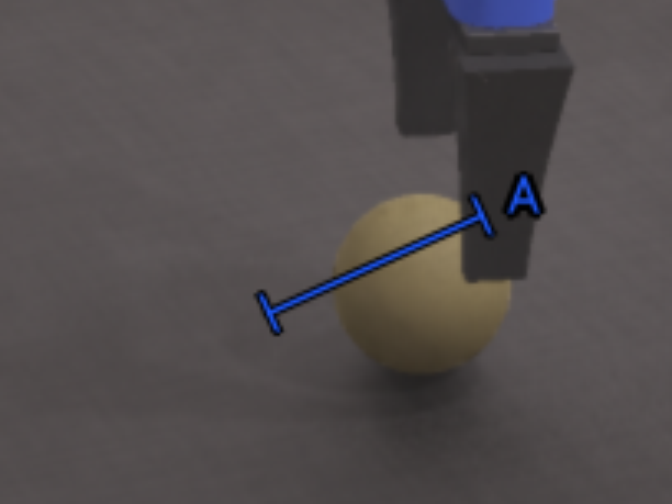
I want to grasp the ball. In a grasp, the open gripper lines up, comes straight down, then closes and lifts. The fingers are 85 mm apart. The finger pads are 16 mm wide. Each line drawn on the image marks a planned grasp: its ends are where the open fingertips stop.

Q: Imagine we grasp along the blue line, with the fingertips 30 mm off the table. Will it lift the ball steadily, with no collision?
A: Yes
